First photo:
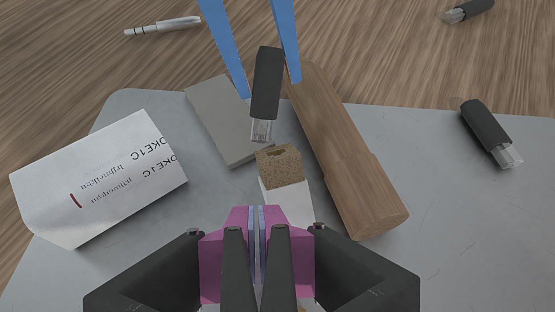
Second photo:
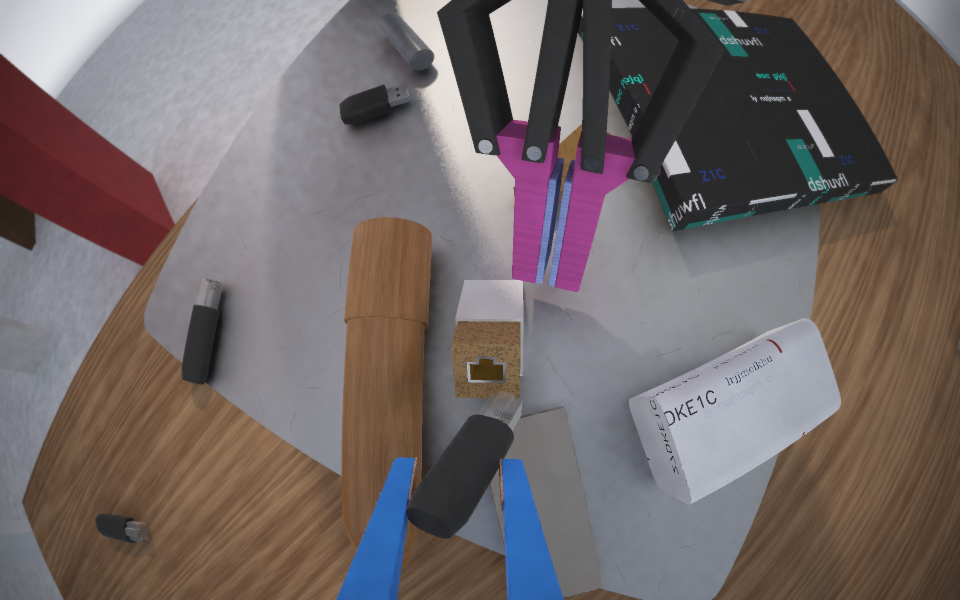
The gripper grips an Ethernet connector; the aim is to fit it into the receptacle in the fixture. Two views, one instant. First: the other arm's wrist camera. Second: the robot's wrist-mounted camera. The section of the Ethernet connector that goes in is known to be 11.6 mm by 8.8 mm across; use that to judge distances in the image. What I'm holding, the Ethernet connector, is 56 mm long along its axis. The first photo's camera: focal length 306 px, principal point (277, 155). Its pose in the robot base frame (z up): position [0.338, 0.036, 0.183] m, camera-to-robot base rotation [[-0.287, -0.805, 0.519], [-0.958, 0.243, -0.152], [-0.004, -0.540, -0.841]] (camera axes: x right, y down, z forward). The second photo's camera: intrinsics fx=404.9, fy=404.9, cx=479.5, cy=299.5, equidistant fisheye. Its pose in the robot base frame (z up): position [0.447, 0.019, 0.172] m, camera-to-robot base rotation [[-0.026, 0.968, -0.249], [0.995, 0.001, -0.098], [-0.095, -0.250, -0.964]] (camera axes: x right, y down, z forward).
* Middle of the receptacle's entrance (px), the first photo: (276, 152)
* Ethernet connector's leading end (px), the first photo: (260, 141)
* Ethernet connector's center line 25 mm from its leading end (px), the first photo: (265, 101)
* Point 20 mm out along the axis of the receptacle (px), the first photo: (270, 120)
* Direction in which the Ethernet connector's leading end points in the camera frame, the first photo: [-0.14, 0.95, 0.27]
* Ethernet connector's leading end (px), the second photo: (506, 404)
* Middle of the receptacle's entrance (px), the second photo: (486, 372)
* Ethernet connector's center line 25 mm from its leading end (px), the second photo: (477, 449)
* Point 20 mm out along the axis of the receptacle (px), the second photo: (481, 406)
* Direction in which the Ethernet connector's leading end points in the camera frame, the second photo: [0.41, -0.38, 0.83]
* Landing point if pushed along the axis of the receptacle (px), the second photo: (507, 393)
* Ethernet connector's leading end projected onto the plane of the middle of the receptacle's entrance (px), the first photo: (262, 150)
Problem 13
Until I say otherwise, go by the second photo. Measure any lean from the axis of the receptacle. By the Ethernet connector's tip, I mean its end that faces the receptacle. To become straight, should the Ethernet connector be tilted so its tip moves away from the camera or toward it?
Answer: It should be tilted so its tip moves away from the camera.
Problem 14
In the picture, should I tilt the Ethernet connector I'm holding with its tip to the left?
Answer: Yes
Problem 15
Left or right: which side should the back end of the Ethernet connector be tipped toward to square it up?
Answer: Right
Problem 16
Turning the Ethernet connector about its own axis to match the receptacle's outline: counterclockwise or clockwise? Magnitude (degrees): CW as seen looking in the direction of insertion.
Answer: 2° counterclockwise
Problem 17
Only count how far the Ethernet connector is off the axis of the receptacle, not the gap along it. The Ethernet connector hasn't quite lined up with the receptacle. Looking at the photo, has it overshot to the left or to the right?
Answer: It has overshot to the right.
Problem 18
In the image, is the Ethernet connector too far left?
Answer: No
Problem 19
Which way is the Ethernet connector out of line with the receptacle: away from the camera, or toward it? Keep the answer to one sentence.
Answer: It is out of line away from the camera.
